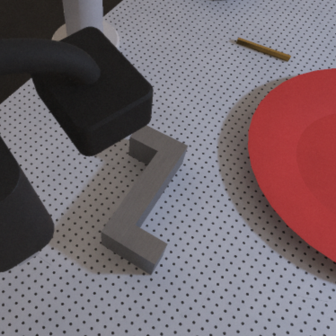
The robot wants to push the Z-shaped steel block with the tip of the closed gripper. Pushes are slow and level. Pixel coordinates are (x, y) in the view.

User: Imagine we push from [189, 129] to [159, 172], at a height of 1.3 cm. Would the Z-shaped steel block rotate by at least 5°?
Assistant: No
